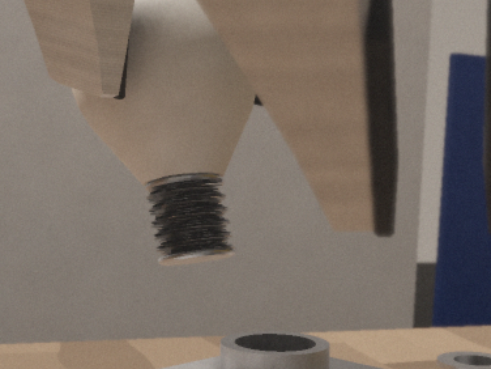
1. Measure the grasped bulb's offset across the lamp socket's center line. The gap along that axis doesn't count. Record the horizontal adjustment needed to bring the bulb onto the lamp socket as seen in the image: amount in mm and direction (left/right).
16.9 mm right
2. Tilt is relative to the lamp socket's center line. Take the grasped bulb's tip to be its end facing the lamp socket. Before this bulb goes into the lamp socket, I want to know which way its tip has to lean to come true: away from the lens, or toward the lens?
Away from the lens
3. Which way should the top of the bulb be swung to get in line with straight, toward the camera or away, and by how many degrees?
Toward the camera, 13°
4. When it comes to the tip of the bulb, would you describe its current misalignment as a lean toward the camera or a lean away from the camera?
Toward
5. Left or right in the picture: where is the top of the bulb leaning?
Left
